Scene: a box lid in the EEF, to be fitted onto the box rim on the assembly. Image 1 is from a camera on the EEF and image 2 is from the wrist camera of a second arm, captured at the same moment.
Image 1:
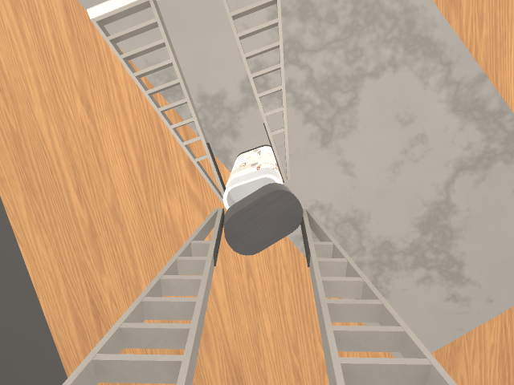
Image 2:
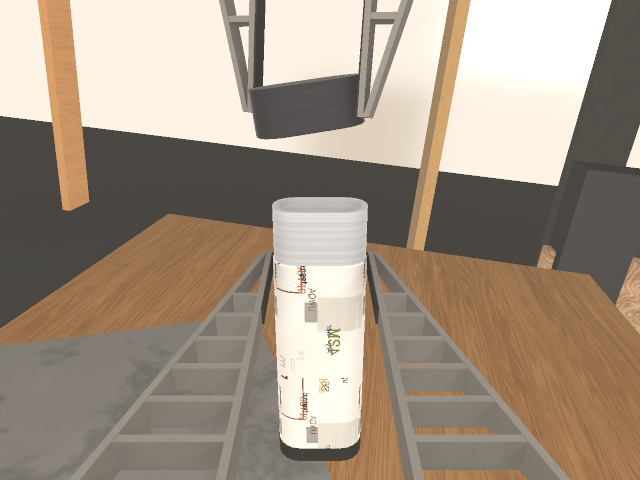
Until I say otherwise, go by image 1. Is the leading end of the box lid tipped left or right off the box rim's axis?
left

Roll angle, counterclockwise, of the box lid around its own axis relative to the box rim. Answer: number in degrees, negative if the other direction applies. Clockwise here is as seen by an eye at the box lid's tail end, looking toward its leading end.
+11

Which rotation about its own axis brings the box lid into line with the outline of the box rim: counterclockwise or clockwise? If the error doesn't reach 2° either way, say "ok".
clockwise

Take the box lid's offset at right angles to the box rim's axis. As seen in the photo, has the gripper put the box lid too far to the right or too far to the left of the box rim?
It has put it too far to the right.

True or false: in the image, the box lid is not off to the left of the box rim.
True

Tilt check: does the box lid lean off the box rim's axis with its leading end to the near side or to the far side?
far side

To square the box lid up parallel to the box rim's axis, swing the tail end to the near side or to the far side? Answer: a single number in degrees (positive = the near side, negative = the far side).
-2

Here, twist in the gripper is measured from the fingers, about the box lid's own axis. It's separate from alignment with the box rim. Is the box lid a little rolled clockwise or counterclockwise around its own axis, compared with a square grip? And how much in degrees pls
31° counterclockwise
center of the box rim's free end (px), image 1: x=253, y=195
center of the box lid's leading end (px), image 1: x=259, y=213
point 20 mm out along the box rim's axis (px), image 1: x=252, y=207
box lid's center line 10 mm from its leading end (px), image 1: x=262, y=219
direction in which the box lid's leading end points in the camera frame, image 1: [-0.11, -0.23, 0.97]
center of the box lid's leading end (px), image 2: x=310, y=129
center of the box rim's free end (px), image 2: x=320, y=204
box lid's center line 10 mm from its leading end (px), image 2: x=306, y=97
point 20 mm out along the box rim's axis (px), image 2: x=319, y=146
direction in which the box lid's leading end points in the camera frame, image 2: [0.13, 0.92, 0.36]
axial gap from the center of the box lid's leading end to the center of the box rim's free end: 25 mm
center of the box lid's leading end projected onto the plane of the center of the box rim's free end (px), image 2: x=311, y=202
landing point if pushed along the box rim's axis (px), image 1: x=260, y=198

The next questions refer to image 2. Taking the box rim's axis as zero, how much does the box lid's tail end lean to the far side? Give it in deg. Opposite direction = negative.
+1

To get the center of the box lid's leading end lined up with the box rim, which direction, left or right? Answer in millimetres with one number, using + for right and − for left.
+3

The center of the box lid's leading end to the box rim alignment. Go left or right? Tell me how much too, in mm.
3 mm right
